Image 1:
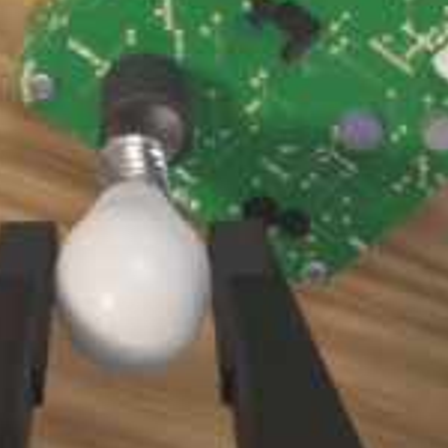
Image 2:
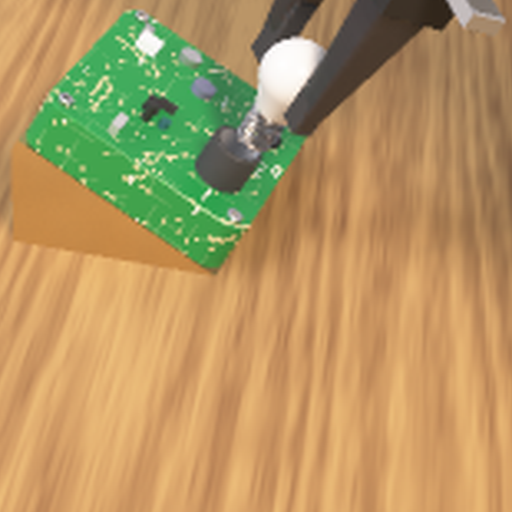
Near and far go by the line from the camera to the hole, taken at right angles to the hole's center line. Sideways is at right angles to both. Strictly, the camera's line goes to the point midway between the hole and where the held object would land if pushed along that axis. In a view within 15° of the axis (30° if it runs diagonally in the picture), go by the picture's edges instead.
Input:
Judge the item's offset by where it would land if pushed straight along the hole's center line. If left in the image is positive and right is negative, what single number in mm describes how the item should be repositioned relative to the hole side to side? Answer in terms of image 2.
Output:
+2.8 mm

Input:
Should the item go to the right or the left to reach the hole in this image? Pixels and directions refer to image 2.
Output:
The left

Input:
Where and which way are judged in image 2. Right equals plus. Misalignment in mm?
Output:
2.8 mm
